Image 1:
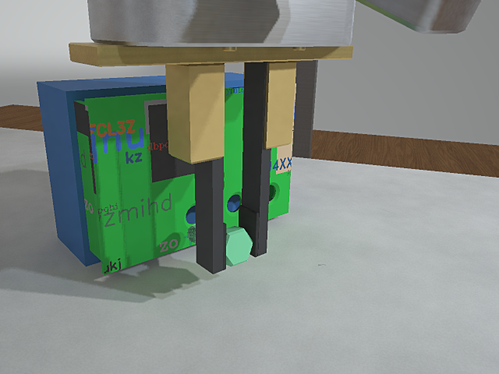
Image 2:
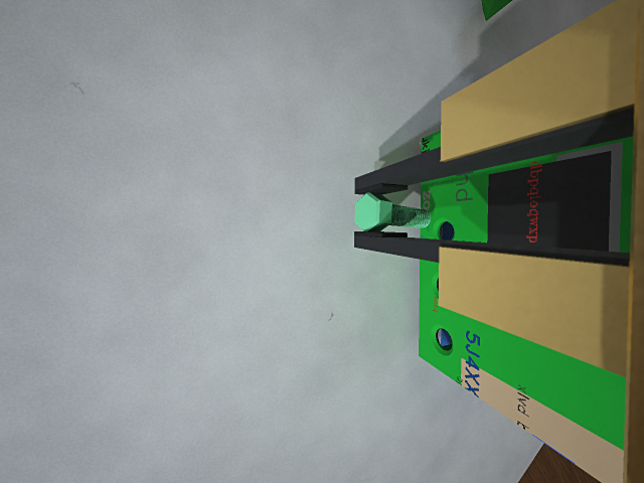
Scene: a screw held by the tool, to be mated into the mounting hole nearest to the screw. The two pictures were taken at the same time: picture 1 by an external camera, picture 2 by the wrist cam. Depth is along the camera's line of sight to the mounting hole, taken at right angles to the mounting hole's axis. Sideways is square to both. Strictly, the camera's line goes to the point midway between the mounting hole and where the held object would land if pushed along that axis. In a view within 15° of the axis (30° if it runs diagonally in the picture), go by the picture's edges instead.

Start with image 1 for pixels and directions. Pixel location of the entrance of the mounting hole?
[195, 215]
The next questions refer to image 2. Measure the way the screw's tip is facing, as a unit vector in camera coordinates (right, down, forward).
[0.83, 0.05, 0.55]
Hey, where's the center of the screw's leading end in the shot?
[422, 218]
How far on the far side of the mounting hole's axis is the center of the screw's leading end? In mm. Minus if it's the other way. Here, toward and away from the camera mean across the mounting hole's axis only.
4.7
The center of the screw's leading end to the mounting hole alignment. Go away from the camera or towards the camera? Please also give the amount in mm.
Towards, 4.7 mm
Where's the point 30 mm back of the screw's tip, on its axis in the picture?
[380, 213]
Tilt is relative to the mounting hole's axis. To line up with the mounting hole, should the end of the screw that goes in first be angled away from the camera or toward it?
toward
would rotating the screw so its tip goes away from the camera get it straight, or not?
no
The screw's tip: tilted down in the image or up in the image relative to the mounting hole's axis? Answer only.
Down
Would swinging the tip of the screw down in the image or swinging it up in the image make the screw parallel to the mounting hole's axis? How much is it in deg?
Up, 3°
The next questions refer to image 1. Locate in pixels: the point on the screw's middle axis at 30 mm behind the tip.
[227, 243]
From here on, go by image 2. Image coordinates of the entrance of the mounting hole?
[443, 232]
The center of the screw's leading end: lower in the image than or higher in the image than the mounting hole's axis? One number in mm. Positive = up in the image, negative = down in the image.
6.8
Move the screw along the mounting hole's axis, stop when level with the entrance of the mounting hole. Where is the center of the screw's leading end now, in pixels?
[436, 218]
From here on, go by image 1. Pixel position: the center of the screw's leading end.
[194, 232]
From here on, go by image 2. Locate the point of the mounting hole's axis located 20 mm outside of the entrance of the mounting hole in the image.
[411, 232]
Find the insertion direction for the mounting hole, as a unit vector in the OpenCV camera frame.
[0.93, 0.00, 0.37]
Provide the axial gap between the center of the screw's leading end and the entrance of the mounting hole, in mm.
9.0 mm
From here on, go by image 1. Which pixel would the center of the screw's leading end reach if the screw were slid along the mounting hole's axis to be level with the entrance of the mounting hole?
[185, 227]
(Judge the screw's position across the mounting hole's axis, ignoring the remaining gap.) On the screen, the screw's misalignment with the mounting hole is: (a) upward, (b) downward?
(b) downward
